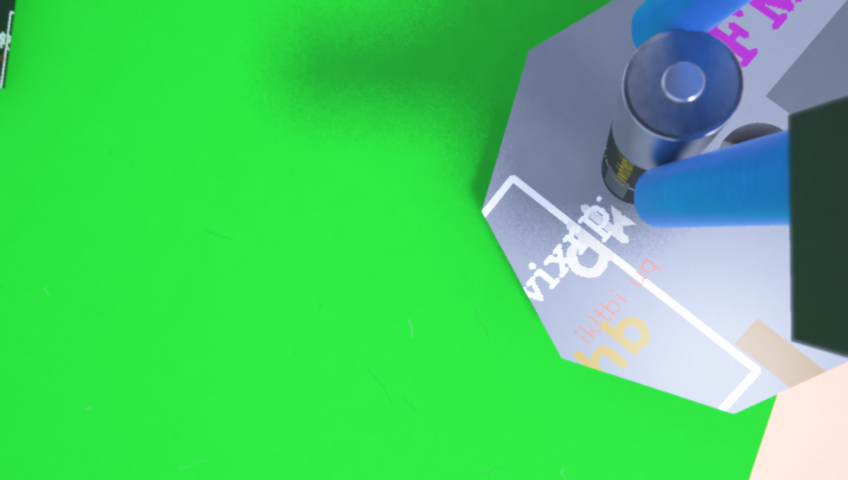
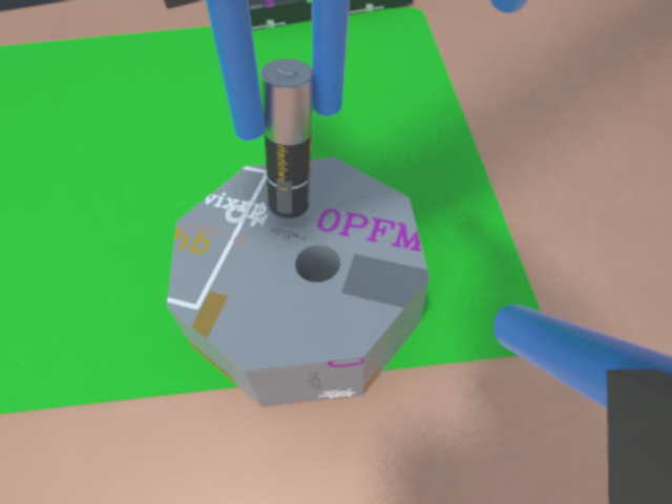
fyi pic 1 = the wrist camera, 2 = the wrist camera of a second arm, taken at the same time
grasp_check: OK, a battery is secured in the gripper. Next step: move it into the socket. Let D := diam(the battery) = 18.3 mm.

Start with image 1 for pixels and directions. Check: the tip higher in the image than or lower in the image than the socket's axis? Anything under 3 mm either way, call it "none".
none
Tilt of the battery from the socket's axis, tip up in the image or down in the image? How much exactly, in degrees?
Down, 6.8°
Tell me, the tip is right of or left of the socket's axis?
Left
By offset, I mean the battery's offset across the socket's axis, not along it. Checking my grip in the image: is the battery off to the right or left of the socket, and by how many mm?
Left, 29.4 mm
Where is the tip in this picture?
[639, 168]
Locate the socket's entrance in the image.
[757, 161]
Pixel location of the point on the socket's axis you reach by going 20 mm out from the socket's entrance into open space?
[781, 152]
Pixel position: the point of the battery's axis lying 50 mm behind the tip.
[668, 111]
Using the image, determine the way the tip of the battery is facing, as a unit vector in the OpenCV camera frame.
[0.21, 0.10, 0.97]
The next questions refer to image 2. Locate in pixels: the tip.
[288, 203]
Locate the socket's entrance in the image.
[317, 263]
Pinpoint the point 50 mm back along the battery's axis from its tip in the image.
[287, 109]
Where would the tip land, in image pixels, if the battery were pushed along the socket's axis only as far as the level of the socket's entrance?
[290, 216]
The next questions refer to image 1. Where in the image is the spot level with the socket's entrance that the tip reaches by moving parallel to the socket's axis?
[635, 171]
